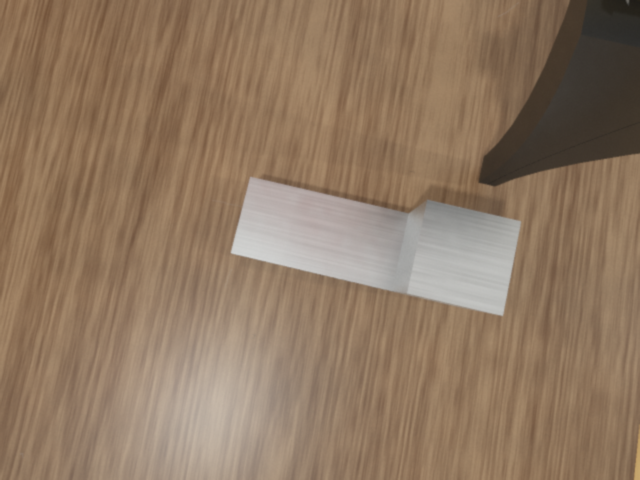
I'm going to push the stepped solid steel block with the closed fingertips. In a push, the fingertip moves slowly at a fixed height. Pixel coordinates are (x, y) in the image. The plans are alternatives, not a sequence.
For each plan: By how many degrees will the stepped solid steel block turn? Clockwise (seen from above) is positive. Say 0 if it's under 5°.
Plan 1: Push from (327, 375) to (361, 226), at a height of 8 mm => 35
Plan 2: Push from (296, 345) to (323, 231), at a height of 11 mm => 24
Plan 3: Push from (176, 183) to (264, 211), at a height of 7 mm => 0
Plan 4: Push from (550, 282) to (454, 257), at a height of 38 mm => 0
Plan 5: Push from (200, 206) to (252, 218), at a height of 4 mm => 0
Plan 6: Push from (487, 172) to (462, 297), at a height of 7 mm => 34
